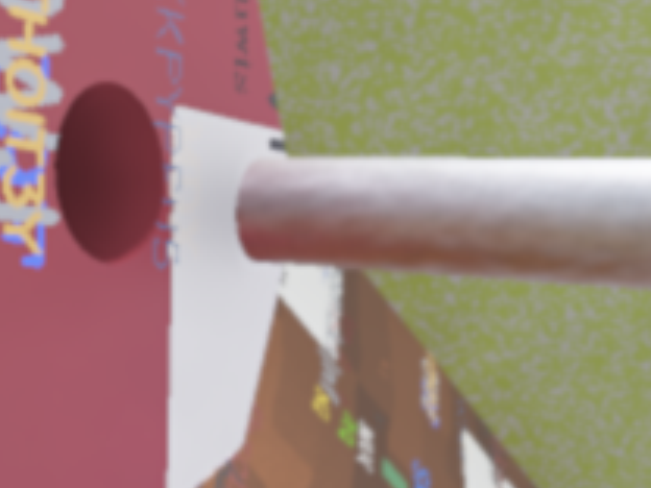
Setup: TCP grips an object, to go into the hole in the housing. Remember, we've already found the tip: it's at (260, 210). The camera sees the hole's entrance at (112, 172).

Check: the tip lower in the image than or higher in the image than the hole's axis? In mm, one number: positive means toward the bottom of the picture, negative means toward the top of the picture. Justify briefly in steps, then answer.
Tip at (260, 210), hole at (112, 172)
Gap along the axis ≈ 4.1 mm
Pushed straight in, it lands at (216, 211)
Its miss has a component of 44.5 px toward the bottom of the picture
Scale that way ≈ 12.59 px/mm
Offset = 44.5 / 12.59 = 3.5 mm
Final answer: 3.5
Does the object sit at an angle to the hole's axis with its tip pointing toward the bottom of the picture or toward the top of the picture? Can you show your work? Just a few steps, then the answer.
Tip at (260, 210)
20 mm back along its center line: (522, 220)
If it were straight, that would be at (518, 199)
The difference has a component of 21.0 px toward the bottom of the picture
At about 14.31 px/mm, that's 21.0 / 14.31 = 1.5 mm
Its tail end leans asin(1.5 / 20) = 4° that way, so its tip points toward the top of the picture
Final answer: Up
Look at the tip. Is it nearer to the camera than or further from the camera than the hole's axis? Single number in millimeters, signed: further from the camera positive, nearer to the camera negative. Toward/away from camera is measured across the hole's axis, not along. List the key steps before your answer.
Tip at (260, 210), hole at (112, 172)
Gap along the axis ≈ 4.1 mm
Pushed straight in, it lands at (216, 211)
Its miss has a component of 102.1 px further from the camera
Scale that way ≈ 7.19 px/mm
Offset = 102.1 / 7.19 = 14.2 mm
Final answer: 14.2
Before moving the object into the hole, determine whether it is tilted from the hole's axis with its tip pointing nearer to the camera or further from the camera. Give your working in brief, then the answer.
If it were straight, the object would be seen about 60° from end-on
It's seen about 63° from end-on
Its tail end leans 63 - 60 = 3° further from the camera, so its tip points nearer to the camera
Final answer: Nearer
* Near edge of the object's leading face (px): (235, 212)
